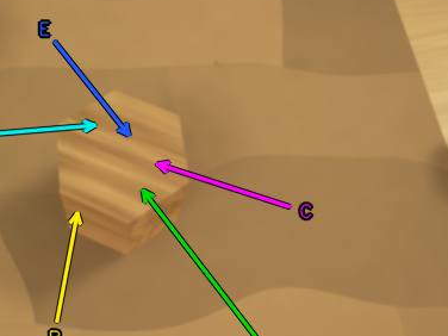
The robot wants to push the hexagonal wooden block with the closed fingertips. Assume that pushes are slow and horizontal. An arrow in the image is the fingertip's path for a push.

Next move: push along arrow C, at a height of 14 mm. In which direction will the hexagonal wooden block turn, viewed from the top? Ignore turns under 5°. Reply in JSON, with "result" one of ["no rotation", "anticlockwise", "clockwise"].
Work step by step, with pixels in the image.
The push goes from (289, 206) to (158, 164).
In the image, it goes mostly left.
The center of mass is at (121, 176). Projected to the push's height, it's at (120, 182).
The push's line passes above the center of mass.
Pushing left, above the center of mass, turns it counterclockwise.
Answer: {"result": "anticlockwise"}
